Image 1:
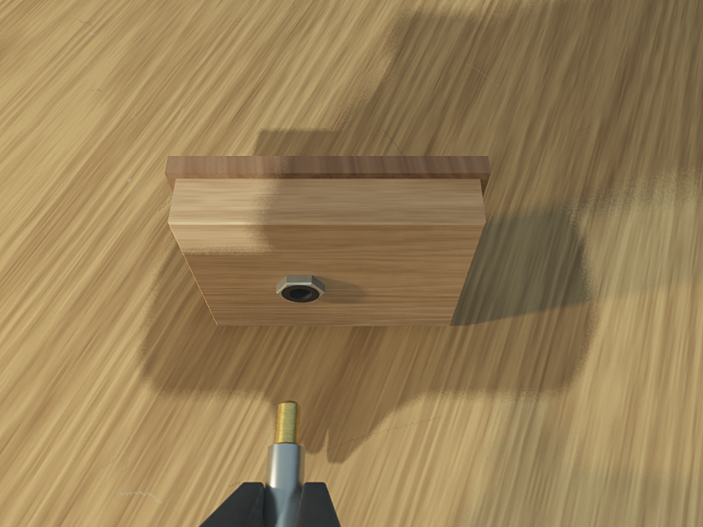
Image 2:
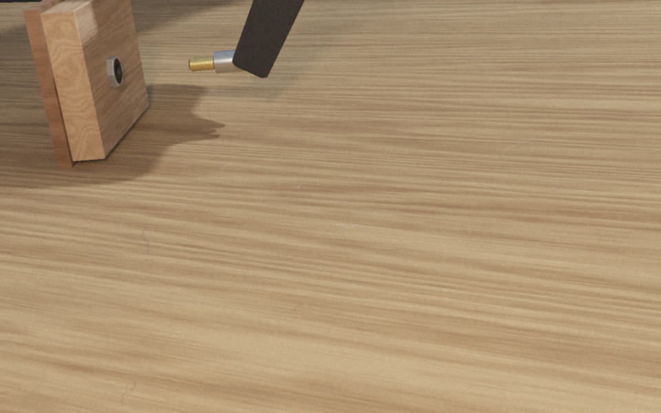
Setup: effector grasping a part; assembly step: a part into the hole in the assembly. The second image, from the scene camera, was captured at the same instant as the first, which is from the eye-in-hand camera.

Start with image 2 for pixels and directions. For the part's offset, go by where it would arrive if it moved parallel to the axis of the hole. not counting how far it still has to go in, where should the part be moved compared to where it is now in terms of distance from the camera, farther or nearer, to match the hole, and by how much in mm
farther, 1.4 mm

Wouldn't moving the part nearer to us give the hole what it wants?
No

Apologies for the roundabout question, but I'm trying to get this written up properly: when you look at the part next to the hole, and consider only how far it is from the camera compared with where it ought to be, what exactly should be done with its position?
Move it farther from the camera
